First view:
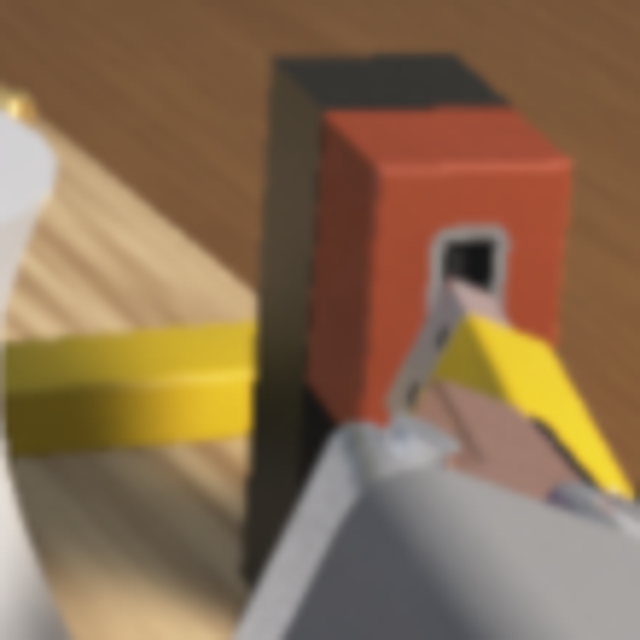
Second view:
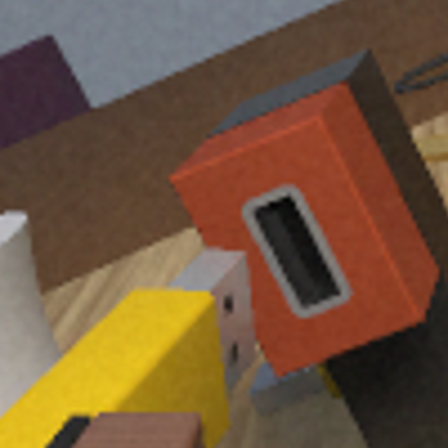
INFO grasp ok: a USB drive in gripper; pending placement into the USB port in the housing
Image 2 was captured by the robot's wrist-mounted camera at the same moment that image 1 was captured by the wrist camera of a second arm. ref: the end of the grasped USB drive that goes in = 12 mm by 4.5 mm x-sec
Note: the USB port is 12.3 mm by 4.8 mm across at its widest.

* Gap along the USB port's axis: 9 mm
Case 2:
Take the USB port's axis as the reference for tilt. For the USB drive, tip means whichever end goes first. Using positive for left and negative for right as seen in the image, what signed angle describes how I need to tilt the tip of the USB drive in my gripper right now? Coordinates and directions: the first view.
8°
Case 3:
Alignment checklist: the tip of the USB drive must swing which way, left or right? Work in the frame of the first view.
left
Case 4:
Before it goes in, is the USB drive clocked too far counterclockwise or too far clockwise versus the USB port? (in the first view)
clockwise
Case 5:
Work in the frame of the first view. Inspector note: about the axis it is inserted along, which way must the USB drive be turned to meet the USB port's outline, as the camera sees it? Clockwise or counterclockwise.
counterclockwise
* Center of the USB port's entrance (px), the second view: x=296, y=252
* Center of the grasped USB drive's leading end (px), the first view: x=438, y=349
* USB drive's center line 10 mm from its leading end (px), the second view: x=191, y=348
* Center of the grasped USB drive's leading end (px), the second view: x=231, y=303
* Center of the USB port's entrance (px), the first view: x=464, y=306
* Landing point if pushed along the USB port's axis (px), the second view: x=252, y=271
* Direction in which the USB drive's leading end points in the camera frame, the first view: [-0.05, -0.43, 0.90]
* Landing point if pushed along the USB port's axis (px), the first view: x=405, y=310
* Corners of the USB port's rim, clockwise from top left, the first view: x=444, y=239, x=496, y=238, x=484, y=372, x=433, y=374
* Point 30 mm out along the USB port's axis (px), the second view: x=223, y=373
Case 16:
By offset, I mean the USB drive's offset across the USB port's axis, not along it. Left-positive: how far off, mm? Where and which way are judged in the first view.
5 mm
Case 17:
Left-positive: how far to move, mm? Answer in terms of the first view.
-5 mm
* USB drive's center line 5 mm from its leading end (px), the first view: x=450, y=372
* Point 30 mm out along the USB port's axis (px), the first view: x=590, y=447
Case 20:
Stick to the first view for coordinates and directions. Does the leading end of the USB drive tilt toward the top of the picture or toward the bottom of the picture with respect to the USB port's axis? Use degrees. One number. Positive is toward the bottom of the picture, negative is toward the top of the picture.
0
